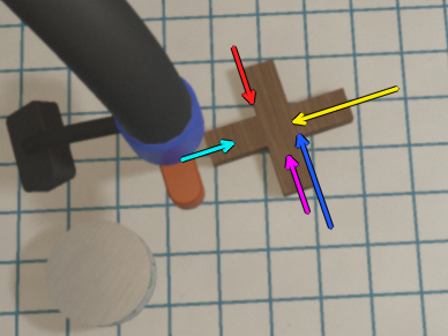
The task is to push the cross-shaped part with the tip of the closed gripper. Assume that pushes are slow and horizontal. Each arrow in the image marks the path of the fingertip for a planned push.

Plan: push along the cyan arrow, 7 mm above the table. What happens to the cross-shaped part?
It slides along with almost no turn.
